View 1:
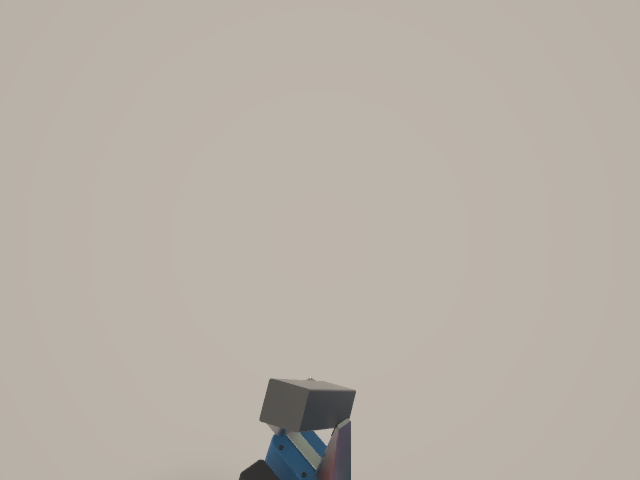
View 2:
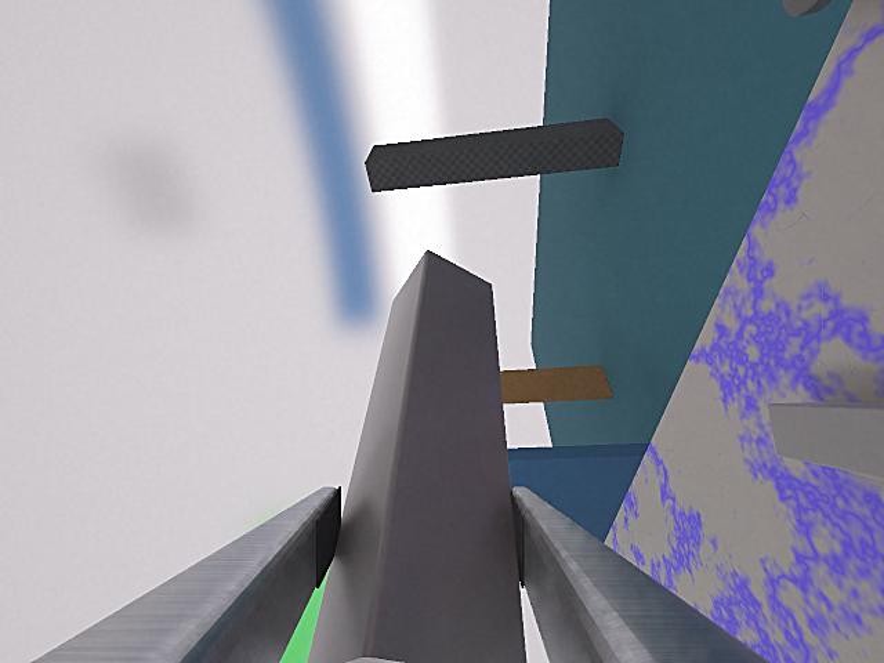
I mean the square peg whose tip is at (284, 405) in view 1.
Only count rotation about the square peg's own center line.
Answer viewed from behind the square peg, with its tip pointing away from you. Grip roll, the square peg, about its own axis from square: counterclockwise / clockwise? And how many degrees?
Clockwise, 31 deg

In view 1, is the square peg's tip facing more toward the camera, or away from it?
Toward
